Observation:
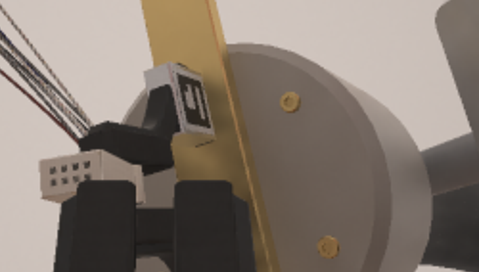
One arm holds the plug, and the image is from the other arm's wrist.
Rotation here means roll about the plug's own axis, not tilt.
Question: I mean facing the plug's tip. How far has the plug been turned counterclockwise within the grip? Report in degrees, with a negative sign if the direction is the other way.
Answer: -5
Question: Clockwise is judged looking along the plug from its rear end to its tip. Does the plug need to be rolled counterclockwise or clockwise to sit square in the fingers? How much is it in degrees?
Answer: clockwise, 5 deg
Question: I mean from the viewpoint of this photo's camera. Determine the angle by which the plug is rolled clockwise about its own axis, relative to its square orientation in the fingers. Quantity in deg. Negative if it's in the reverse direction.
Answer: 5
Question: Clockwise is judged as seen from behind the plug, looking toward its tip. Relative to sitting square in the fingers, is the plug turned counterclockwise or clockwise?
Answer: counterclockwise
